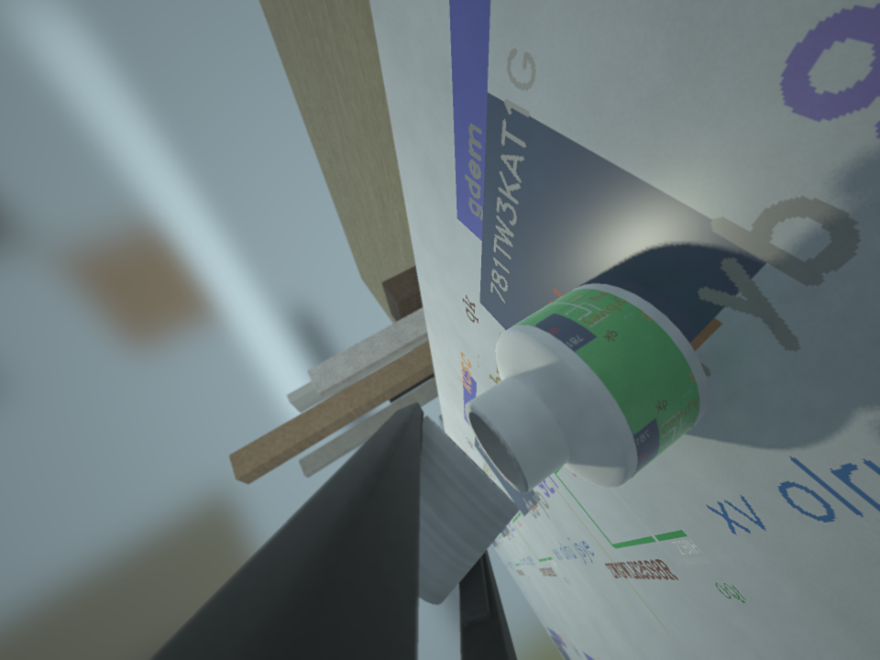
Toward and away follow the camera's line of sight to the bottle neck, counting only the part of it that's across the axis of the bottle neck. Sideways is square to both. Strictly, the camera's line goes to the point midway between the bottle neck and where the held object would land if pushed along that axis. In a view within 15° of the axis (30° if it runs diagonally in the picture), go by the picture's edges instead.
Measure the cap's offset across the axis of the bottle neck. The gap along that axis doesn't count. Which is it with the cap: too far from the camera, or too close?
Too close to the camera, 5.0 mm.

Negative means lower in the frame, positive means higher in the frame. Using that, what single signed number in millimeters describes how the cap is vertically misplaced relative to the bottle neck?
+0.8 mm

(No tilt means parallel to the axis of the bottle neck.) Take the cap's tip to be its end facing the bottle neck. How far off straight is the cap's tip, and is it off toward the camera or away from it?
9°, toward the camera

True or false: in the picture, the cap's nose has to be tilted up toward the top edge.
False
